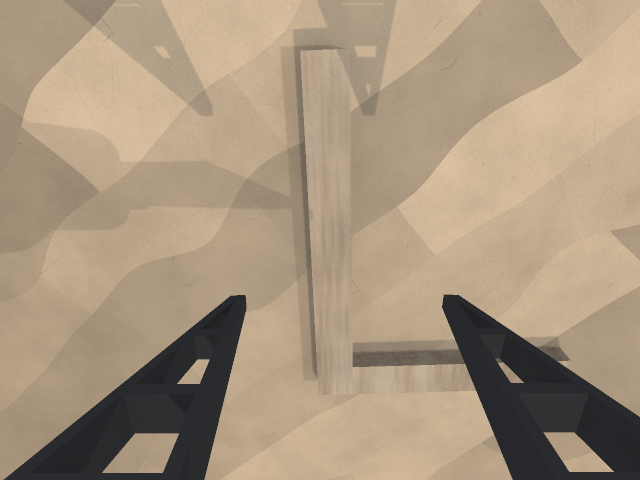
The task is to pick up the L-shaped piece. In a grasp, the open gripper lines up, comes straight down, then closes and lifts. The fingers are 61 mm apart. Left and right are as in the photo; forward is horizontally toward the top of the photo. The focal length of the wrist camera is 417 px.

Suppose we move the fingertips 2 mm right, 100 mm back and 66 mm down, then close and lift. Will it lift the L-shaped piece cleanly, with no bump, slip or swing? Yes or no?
No

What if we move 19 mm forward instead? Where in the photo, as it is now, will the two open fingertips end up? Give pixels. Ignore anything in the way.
(241, 246) and (450, 246)

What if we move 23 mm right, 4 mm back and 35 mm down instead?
(320, 261) and (477, 260)

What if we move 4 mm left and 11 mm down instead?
(239, 284) and (421, 283)

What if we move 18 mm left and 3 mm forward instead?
(187, 293) and (385, 292)
